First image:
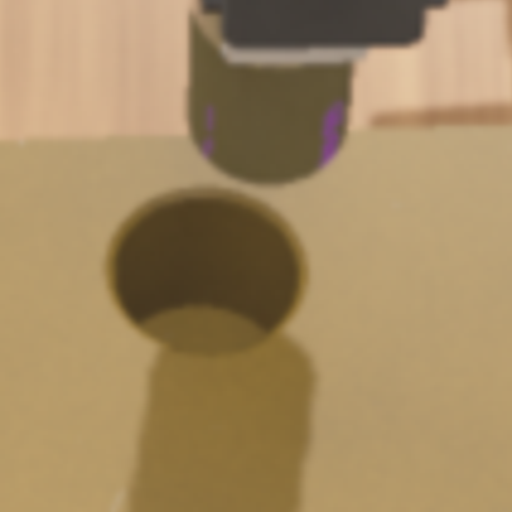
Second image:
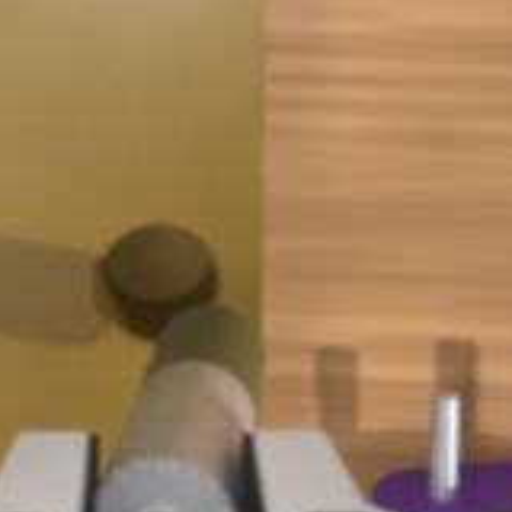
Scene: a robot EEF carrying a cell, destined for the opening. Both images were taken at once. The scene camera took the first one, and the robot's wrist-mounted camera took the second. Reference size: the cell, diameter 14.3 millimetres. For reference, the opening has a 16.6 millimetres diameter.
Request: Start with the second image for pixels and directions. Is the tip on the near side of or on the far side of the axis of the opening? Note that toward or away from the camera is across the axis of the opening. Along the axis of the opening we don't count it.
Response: Far side
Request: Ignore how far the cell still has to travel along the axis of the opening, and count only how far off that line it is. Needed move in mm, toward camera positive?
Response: 6 mm
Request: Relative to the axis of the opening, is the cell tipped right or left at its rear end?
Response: Left
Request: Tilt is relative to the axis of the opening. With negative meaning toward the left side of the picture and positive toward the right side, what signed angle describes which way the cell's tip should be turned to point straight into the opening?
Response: -8°
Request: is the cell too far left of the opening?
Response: no
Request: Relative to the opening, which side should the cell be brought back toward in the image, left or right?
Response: Left
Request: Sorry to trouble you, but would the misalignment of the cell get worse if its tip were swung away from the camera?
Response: Yes
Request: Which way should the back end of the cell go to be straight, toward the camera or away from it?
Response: Away from the camera, by 2°.
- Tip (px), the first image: (268, 115)
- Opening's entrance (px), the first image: (206, 270)
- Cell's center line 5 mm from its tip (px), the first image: (269, 88)
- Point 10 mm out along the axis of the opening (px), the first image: (210, 206)
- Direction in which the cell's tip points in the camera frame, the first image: [0.04, 0.50, 0.86]
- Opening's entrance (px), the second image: (157, 286)
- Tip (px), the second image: (211, 356)
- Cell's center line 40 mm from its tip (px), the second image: (175, 483)
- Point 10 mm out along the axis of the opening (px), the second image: (157, 309)
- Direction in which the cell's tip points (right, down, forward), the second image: [0.12, -0.39, 0.91]
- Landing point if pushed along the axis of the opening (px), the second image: (206, 321)
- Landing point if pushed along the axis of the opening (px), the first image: (261, 204)
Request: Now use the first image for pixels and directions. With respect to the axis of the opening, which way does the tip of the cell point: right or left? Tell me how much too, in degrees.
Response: 0°
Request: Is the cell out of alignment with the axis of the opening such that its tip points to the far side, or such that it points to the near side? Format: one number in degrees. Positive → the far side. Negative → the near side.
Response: +8
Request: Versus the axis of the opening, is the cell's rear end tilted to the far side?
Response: No
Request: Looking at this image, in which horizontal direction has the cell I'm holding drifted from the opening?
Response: To the right.
